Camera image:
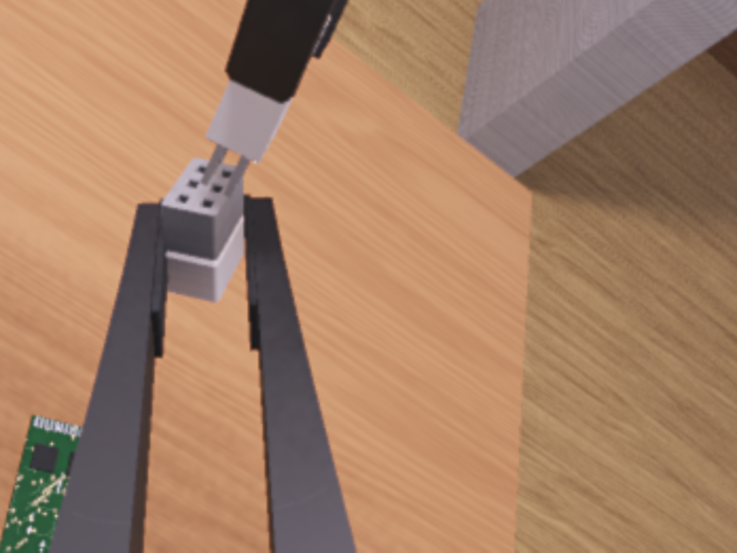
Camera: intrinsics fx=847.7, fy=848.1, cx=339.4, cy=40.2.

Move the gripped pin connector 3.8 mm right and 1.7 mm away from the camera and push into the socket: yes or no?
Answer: No. That move goes the wrong way. Tilt the gripped pin connector's rear end 22 degrees left and 3 degrees towards the camera, pivoting on its leading end. Turn it 3 degrees clockwise, as seen from its rear end. Shift the gripped pin connector 3.8 mm left and 1.7 mm away from the camera. Then guide it straight in.
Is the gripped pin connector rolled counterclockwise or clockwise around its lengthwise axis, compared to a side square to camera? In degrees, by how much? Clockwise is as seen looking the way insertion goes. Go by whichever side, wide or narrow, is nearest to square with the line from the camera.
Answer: clockwise, 4 degrees
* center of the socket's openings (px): (204, 185)
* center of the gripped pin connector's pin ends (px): (223, 177)
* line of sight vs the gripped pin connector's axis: 59 degrees
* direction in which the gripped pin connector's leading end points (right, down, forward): [-0.41, 0.85, 0.33]
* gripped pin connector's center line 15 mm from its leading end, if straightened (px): (222, 113)
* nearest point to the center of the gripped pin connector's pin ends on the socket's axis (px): (203, 172)
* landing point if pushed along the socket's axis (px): (223, 189)
